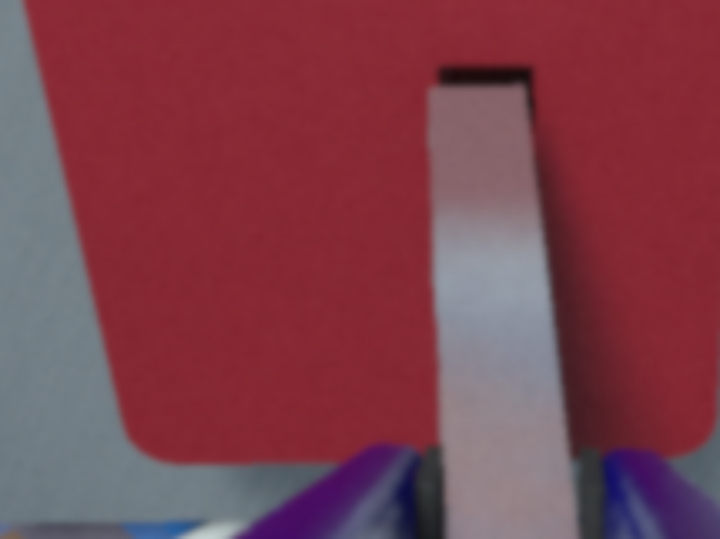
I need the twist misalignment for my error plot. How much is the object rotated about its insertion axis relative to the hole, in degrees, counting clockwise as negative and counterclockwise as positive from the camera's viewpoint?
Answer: -2°

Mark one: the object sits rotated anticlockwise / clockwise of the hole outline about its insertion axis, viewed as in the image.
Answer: clockwise

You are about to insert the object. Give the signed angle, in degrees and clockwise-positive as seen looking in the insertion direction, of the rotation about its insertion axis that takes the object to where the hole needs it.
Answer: -2°

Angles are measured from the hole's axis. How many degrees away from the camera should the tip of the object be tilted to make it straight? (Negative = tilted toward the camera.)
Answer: 5°

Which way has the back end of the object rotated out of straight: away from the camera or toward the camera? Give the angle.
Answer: Away from the camera, 5°

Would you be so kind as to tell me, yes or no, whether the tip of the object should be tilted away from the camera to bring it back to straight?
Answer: Yes

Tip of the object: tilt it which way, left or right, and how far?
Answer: 5° to the right

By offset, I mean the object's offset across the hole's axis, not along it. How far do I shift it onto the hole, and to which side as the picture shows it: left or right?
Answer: 1.4 mm to the right

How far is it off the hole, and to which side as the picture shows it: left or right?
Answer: 1.4 mm to the left
